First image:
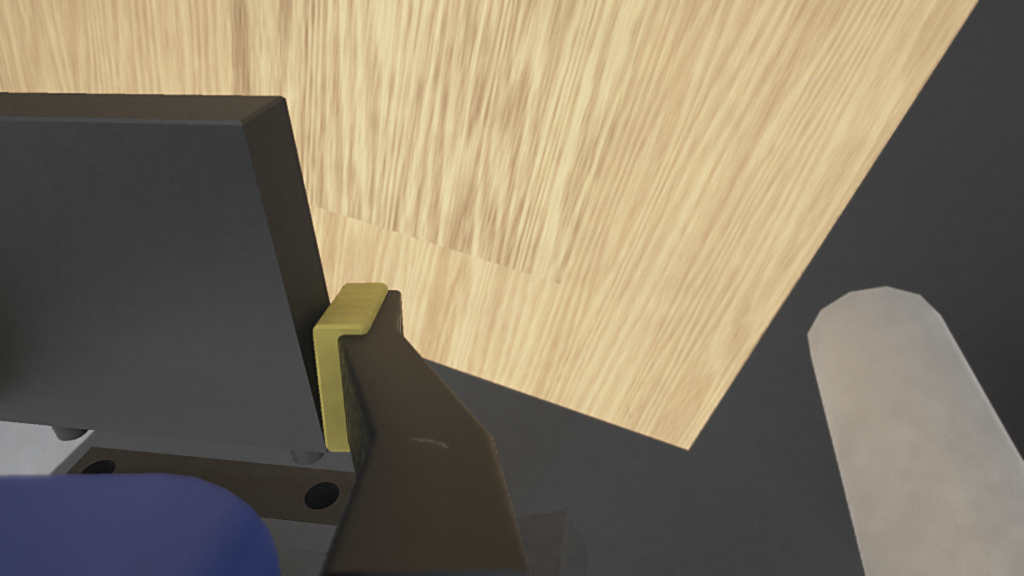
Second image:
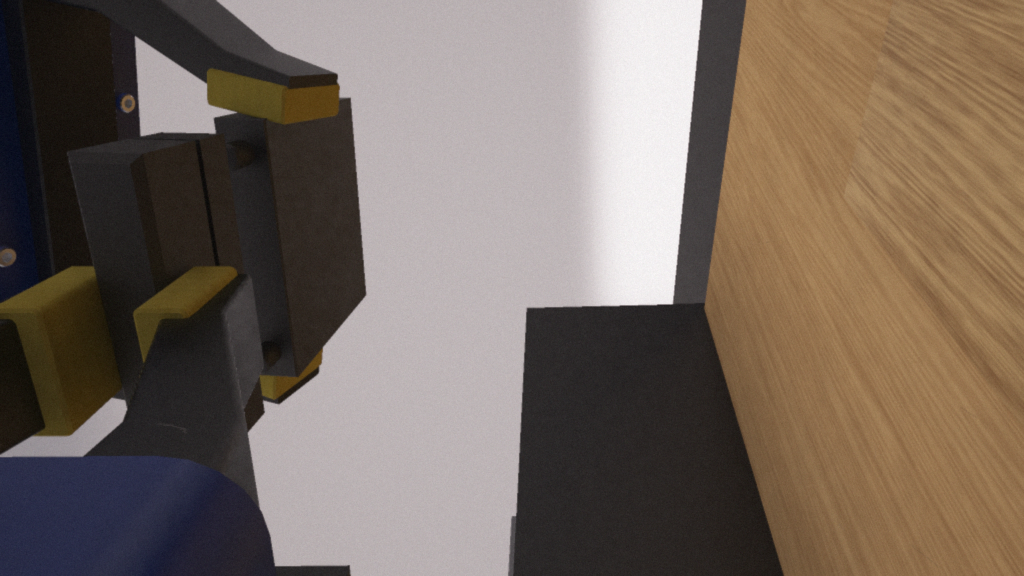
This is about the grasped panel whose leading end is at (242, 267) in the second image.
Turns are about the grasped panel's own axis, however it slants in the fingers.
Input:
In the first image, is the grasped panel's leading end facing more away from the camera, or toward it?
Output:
away
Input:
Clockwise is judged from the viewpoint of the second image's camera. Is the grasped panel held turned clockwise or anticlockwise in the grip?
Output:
anticlockwise
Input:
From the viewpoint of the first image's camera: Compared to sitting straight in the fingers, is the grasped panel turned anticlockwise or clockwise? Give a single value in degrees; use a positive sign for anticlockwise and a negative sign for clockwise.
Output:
-10
